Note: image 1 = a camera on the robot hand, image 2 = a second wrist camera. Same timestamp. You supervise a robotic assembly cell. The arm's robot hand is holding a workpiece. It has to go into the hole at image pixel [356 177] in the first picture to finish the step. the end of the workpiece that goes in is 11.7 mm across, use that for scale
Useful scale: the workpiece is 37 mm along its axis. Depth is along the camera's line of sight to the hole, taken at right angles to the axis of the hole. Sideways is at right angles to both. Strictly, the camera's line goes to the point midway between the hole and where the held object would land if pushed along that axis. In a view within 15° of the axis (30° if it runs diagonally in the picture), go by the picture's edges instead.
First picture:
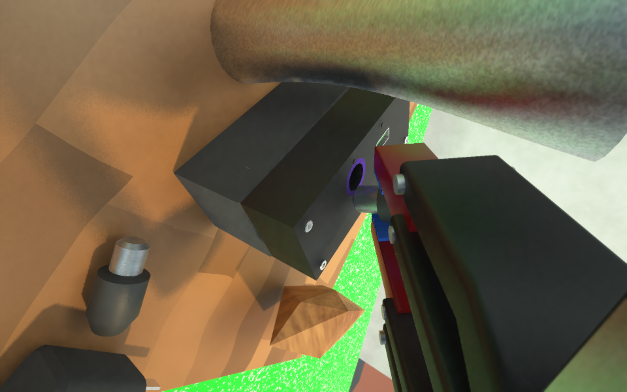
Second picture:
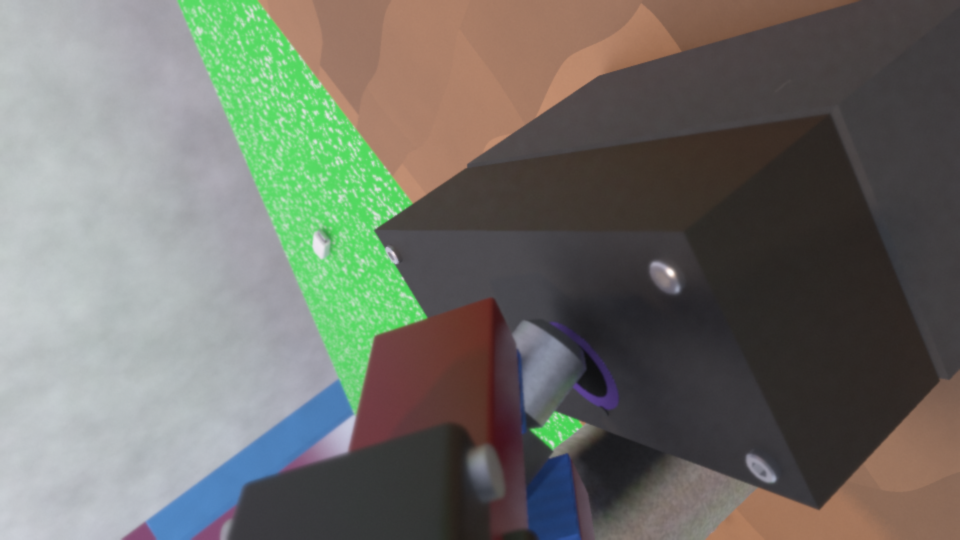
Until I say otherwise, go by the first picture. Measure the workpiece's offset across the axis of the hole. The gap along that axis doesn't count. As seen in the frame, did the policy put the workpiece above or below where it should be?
Below

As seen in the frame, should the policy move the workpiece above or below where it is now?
Above

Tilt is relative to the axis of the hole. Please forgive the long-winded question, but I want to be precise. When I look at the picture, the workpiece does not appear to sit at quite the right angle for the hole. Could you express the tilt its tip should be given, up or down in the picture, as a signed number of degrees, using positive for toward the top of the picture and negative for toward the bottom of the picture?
+14.4°

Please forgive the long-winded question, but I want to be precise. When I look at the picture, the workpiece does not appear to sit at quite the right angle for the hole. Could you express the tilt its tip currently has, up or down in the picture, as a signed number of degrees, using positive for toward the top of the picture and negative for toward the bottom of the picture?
-14.4°

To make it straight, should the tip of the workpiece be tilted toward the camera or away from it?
The tip should be tilted 10.7° toward the camera.

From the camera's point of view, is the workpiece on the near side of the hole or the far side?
The far side.

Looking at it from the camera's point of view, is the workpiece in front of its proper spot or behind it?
behind
